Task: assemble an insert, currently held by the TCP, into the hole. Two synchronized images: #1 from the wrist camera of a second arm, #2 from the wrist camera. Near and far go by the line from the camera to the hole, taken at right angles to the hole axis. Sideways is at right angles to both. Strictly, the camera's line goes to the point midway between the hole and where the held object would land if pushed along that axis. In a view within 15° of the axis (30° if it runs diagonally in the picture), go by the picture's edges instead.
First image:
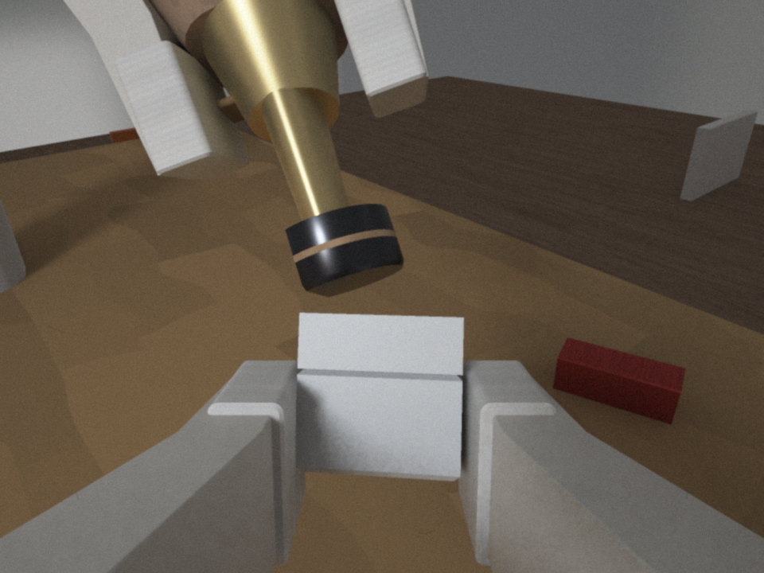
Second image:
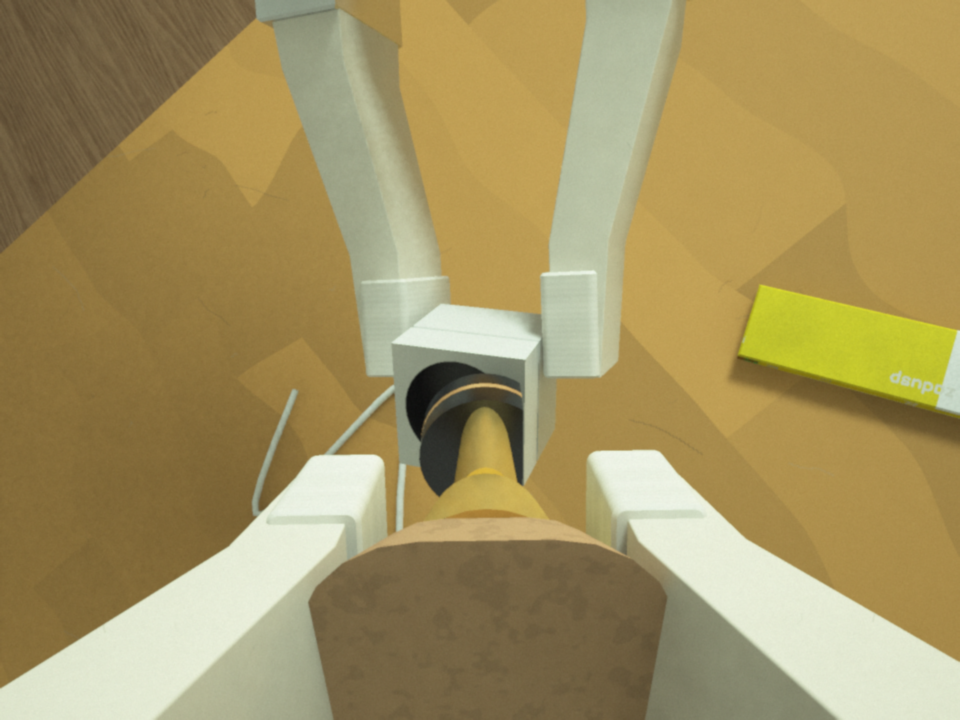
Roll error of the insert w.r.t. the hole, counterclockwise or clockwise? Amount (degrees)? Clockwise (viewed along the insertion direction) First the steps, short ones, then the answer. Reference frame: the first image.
Across its tip, its midline runs from (306, 298) to (391, 269)
Matched to the hole, that would run from (306, 298) to (391, 269)
So it's rolled about 0°
Final answer: 0°
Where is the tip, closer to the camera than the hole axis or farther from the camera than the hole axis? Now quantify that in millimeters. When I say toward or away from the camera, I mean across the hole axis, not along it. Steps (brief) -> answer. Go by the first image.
The first image: tip at (348, 284), hole at (389, 315)
The second image: tip at (484, 425), hole at (458, 415)
Let g be the gap along the axis, d the offset away from the first image's camera, and s the offset to the right in the first image
s ≈ -7.1 mm
In the first image it looks 5.2 mm out along the axis: 1.0 g = 5.2
In the second image it looks 4.6 mm across the axis (right is positive): 0.7 d - 0.72 s = 4.6
Solving: g = 5.2 mm, d = -0.7 mm
Final answer: 0.7 mm closer
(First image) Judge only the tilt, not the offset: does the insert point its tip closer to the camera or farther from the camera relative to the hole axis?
Closer
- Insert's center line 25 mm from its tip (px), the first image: (306, 149)
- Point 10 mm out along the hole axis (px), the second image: (436, 441)
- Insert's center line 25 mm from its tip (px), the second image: (486, 515)
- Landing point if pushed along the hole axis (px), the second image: (494, 412)
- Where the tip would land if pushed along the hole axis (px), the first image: (347, 314)
